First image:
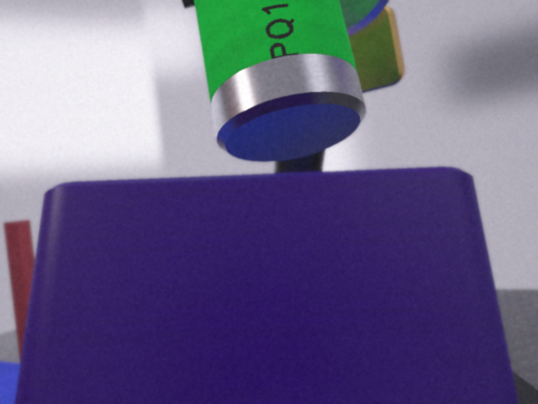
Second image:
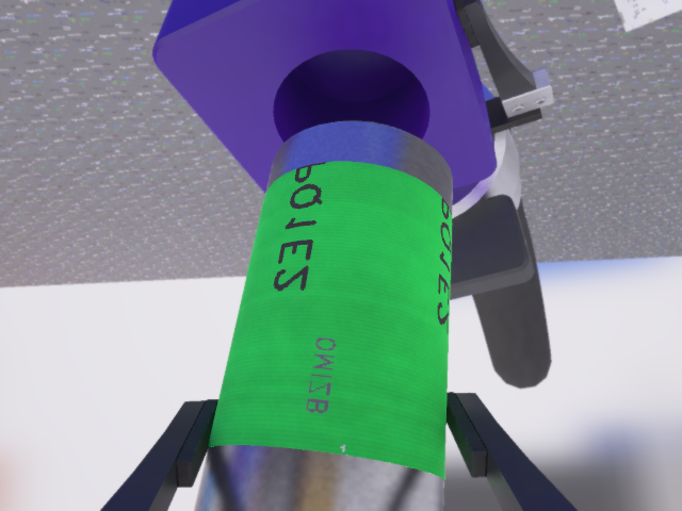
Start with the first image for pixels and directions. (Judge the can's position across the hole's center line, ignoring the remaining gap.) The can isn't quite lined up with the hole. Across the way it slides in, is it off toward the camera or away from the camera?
away
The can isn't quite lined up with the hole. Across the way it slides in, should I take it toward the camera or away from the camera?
toward
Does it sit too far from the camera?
Yes.
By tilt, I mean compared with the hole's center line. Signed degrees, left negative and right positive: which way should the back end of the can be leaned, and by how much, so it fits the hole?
+8°
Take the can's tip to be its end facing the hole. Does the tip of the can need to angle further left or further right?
Further left
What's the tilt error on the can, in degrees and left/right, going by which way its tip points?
8° right
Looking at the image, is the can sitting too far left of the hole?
No
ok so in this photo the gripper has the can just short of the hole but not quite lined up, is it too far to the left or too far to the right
too far to the right
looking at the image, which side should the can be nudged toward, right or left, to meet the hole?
left
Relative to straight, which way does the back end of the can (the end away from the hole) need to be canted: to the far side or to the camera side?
Far side
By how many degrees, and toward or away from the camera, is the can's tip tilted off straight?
5 degrees, away from the camera.
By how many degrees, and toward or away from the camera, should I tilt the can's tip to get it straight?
5 degrees, toward the camera.
